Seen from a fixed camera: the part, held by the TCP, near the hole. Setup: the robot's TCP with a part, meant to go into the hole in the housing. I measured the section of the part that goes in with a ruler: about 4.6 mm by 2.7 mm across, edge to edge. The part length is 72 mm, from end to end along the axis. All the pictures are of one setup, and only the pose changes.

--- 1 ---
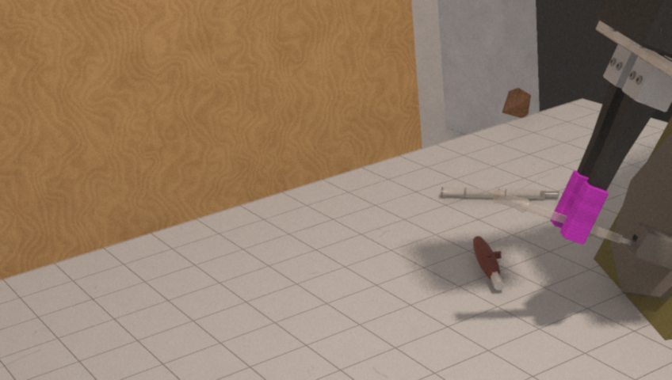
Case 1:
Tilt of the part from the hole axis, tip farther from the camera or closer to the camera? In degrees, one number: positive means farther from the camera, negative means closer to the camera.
-2

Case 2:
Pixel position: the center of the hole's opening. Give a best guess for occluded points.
[634, 237]

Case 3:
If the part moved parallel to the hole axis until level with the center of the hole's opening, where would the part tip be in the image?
[633, 243]

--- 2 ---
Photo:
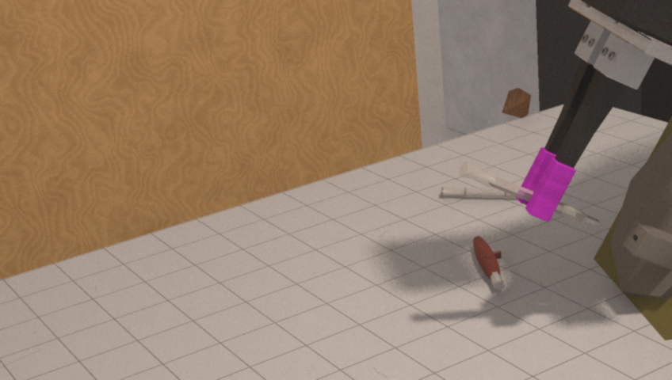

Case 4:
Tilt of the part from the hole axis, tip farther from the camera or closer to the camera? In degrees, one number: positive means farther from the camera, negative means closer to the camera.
0

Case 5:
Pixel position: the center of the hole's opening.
[634, 237]

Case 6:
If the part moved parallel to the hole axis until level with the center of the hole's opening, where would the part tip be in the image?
[634, 237]

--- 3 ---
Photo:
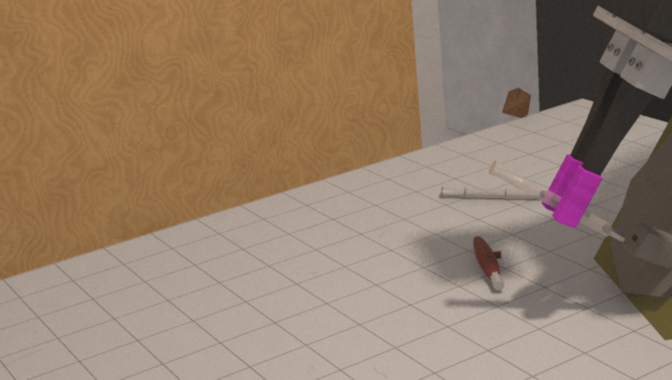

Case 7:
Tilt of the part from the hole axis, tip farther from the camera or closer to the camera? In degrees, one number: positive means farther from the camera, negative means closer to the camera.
-8

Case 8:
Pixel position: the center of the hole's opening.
[634, 237]

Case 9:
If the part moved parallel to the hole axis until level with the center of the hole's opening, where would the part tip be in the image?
[632, 241]

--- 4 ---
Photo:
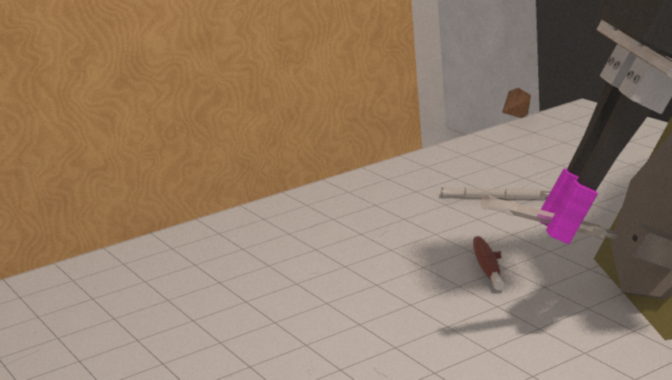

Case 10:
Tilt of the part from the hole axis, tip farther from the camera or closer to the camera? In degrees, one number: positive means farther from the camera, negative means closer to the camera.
+8

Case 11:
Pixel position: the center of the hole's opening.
[634, 237]

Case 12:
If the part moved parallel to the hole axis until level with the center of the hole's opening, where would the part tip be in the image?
[633, 242]

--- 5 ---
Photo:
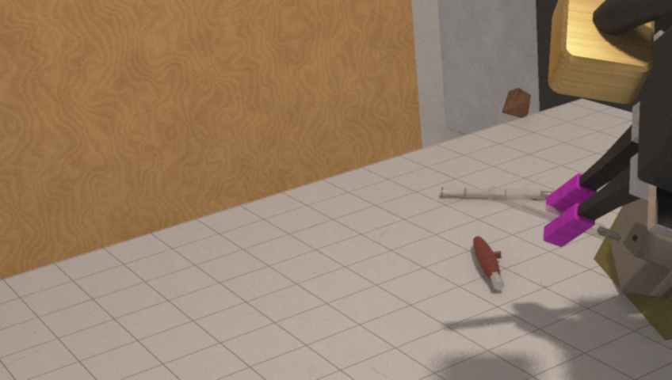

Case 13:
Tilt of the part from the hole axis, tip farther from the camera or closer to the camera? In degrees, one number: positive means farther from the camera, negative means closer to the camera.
+7

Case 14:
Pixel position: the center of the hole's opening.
[634, 237]

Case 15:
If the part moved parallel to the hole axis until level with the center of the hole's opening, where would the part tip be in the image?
[632, 242]

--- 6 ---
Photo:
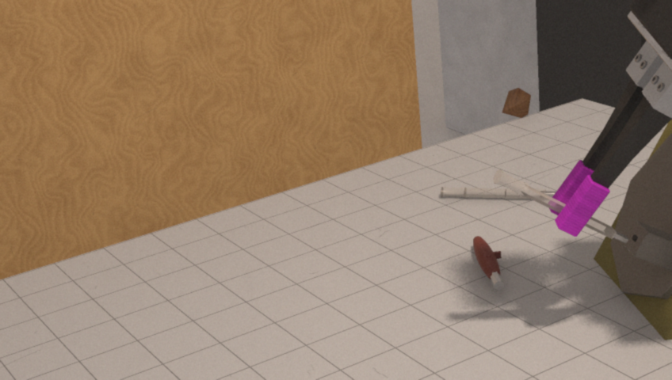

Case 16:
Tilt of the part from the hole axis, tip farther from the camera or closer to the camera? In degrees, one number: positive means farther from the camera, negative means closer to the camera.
0

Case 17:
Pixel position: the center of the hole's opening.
[634, 237]

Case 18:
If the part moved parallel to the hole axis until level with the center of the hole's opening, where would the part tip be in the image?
[635, 243]

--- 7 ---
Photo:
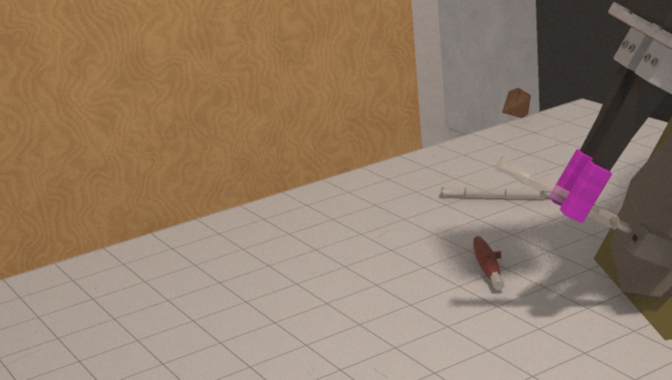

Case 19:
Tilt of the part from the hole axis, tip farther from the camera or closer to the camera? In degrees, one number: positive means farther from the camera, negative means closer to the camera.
-6

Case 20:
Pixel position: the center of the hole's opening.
[634, 237]

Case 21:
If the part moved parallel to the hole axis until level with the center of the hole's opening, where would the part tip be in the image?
[636, 232]

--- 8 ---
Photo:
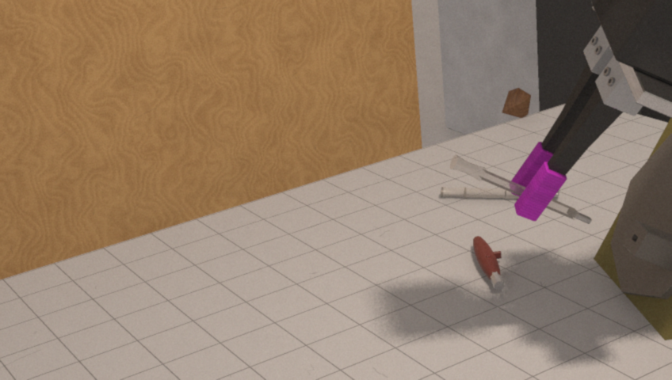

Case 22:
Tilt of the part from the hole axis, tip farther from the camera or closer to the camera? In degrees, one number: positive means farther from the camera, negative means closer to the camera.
-2

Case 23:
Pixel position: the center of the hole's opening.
[634, 237]

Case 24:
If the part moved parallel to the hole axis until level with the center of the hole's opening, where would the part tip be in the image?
[636, 239]
